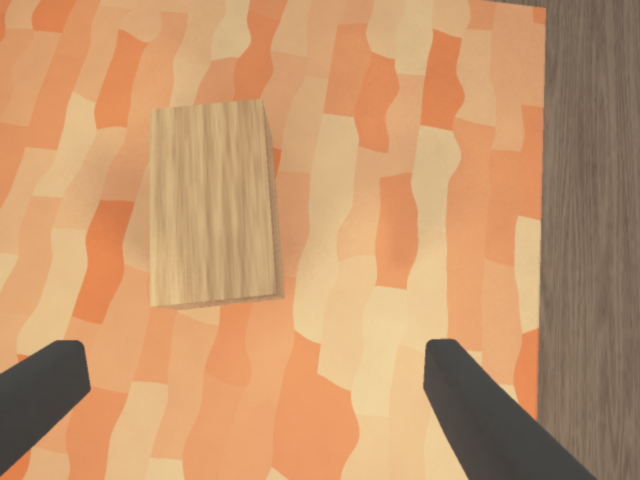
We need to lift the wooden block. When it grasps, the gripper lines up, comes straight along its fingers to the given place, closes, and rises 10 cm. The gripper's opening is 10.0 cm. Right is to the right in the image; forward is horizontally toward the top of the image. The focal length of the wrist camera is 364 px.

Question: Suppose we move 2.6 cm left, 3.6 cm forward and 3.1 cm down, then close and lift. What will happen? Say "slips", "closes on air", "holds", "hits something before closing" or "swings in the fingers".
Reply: closes on air

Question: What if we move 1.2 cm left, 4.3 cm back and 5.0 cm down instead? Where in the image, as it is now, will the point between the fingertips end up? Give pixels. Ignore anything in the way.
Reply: (244, 464)

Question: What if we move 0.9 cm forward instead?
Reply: (256, 335)

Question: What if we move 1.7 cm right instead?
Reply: (312, 367)

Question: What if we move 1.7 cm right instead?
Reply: (312, 367)

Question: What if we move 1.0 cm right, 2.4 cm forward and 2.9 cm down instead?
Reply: (296, 292)
